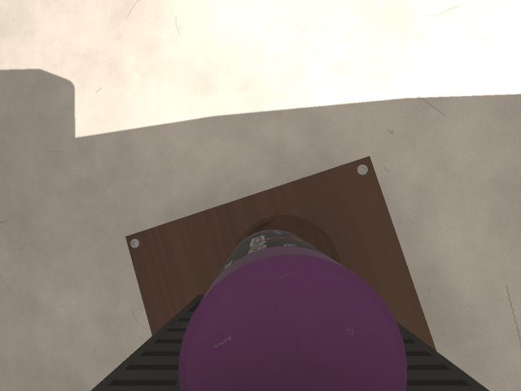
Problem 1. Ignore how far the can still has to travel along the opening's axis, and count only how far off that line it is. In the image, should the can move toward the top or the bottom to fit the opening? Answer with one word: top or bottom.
top

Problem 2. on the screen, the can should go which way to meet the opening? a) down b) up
b

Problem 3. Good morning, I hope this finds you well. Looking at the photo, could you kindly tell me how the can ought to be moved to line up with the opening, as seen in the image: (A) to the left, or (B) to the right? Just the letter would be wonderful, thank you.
B

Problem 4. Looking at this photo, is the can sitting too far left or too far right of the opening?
It's sitting too far left.

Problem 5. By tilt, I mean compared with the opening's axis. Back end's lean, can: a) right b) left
a
